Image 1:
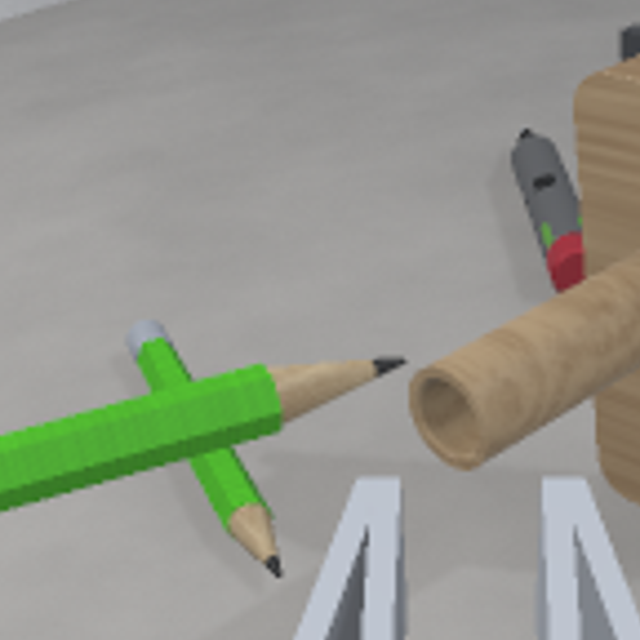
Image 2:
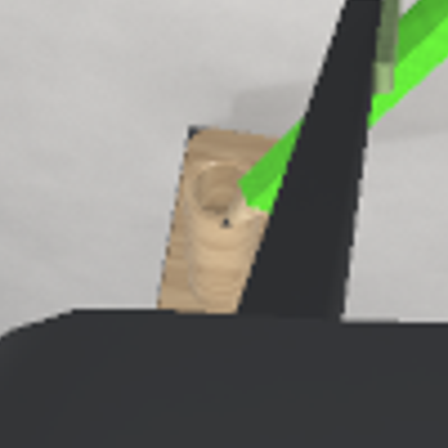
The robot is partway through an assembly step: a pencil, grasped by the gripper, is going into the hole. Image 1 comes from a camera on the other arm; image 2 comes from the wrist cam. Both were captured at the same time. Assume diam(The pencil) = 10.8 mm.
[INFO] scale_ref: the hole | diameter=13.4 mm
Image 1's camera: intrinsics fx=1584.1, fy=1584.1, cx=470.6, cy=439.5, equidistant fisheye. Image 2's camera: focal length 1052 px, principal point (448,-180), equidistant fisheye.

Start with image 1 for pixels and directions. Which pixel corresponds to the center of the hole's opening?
(447,419)
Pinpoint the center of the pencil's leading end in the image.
(404,360)
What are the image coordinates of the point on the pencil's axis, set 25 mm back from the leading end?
(250,403)
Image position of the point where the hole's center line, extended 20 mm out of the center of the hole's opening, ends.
(353,473)
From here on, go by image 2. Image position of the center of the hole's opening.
(222,187)
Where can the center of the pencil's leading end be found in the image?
(223,225)
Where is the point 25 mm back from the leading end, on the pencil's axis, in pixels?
(269,183)
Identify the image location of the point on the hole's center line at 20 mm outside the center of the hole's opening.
(224,143)
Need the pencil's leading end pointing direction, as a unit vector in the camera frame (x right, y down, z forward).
[-0.52, 0.63, 0.58]
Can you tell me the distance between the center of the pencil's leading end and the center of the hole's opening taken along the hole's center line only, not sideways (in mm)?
5.6
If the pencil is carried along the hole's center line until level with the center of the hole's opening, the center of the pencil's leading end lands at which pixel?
(223,236)
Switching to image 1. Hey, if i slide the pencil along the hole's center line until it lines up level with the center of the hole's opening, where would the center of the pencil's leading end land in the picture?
(430,346)
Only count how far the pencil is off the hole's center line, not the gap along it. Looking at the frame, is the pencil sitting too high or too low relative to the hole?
Too high
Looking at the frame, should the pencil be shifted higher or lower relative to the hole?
Lower
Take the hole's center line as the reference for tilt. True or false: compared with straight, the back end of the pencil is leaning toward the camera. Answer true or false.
false
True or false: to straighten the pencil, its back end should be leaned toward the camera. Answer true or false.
true
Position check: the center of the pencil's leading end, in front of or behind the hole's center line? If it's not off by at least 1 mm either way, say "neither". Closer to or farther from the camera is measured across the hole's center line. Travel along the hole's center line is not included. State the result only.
In front
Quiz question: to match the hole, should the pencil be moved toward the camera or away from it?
Away from it
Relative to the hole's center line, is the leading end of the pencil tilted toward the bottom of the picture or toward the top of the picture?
Down
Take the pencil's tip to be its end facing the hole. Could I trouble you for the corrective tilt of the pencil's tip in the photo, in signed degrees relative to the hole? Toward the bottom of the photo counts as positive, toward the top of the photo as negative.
-13°
